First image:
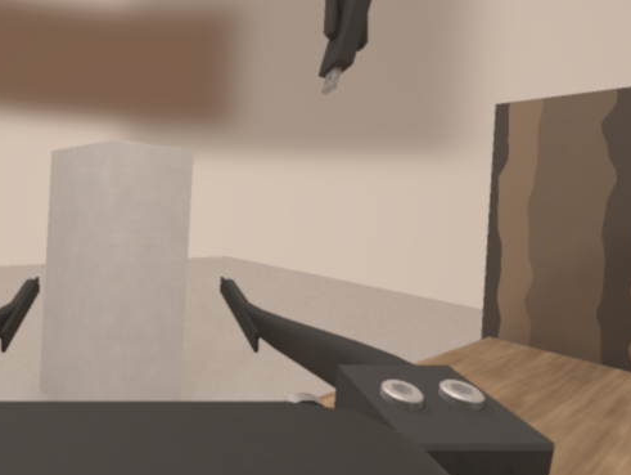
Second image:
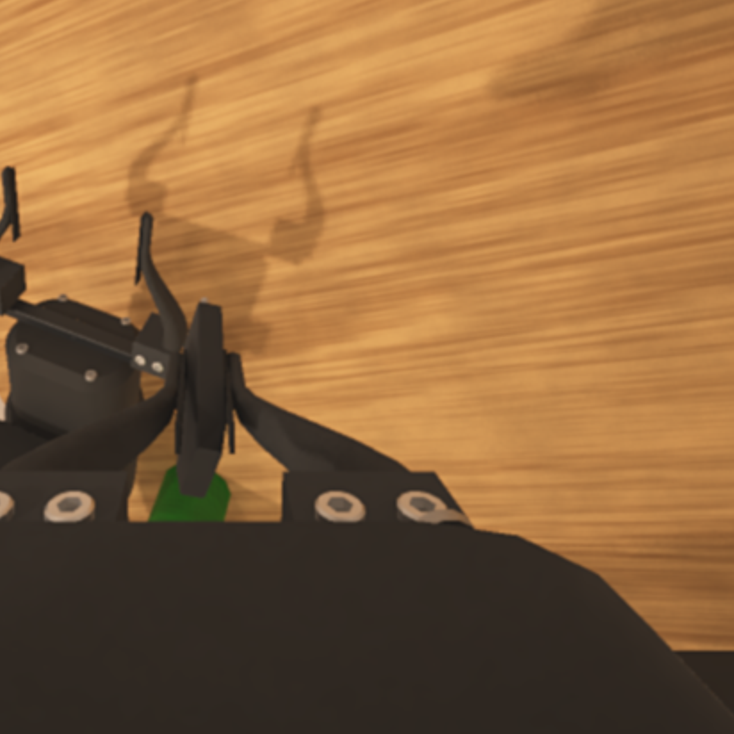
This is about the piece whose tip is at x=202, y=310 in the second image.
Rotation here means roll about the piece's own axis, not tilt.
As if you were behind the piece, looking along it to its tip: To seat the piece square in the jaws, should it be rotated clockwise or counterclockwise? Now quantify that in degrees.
15 degrees counterclockwise
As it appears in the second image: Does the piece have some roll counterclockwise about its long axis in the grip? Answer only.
no
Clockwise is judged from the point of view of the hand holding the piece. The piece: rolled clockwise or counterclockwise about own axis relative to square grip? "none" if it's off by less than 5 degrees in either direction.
clockwise
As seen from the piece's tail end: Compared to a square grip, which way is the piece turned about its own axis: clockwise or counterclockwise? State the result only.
clockwise
